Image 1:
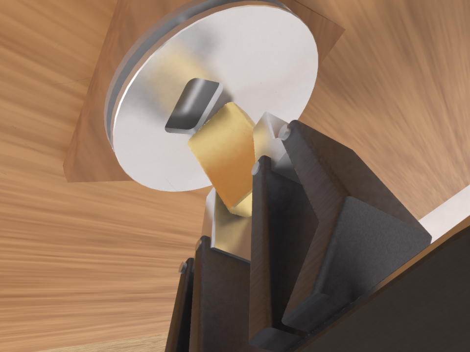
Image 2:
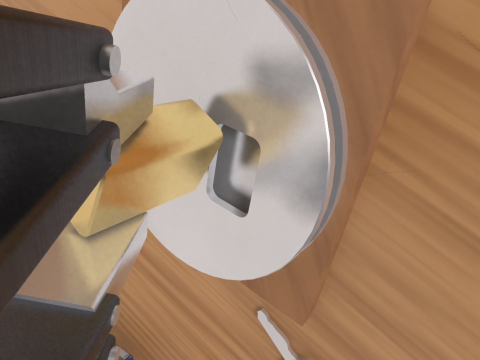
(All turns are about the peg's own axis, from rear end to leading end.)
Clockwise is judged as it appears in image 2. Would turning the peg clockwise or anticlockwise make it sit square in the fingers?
Anticlockwise

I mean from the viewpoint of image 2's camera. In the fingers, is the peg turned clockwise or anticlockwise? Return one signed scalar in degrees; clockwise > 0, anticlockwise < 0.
21.6

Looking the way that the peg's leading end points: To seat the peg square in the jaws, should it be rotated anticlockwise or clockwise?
Anticlockwise

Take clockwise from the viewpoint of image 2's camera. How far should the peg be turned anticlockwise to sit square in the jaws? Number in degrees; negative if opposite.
21.6
